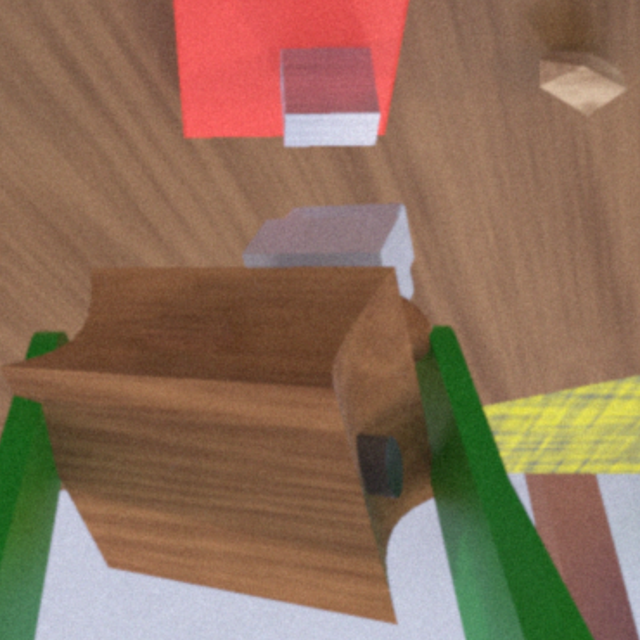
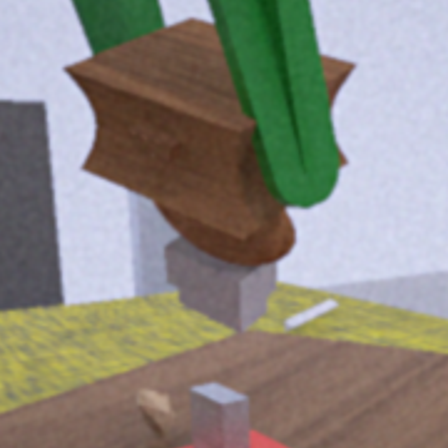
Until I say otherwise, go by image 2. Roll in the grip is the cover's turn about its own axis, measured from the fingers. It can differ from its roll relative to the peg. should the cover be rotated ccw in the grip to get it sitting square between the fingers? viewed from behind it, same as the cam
no
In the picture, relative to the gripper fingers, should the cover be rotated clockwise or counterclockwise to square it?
It should be rotated clockwise.
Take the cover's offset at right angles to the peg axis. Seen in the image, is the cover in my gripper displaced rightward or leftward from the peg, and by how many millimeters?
Rightward, 2.7 mm
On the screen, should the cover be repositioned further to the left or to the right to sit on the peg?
It should be repositioned further to the left.
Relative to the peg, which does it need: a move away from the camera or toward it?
toward
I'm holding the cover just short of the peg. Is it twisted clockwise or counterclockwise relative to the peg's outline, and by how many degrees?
Counterclockwise, 20 degrees.
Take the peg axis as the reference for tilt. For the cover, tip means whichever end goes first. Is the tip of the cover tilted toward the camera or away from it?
away
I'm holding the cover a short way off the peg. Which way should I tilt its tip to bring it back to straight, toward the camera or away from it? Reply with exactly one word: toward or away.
toward
